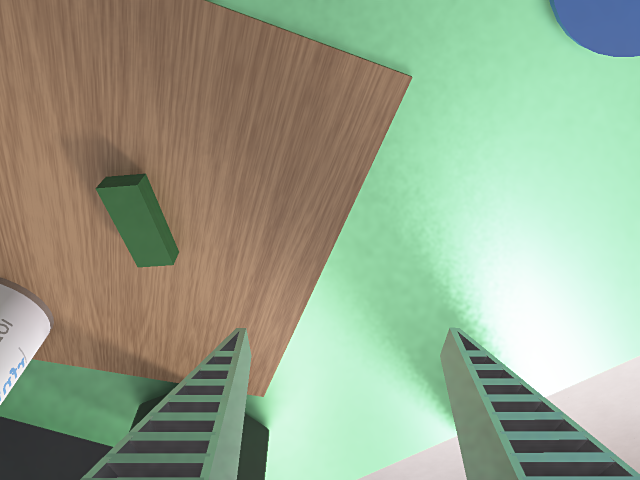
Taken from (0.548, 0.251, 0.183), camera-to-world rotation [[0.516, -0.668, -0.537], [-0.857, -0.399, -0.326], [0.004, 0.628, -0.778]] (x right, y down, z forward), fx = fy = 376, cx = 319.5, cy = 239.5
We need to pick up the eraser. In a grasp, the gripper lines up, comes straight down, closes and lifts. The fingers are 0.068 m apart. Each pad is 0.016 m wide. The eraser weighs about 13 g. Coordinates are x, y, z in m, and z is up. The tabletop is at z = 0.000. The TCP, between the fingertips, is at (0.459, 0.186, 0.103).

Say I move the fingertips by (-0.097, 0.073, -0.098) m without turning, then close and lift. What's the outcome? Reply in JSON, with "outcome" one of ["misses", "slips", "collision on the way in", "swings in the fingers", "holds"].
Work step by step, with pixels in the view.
Open fingertips: (99, 254) and (208, 254)
Their height above the table: 0.005 m
Way in: clear.
The fingers overlap it by 0.007 m from their tips.
Width at the pads: 0.022 m
Once gripped, the pads press on it head-on.
Weight: about 13 g
Center of mass: (141, 223), 0.024 m horizontally from the middle of where it's gripped
The pads can hold that.
Answer: {"outcome": "holds"}
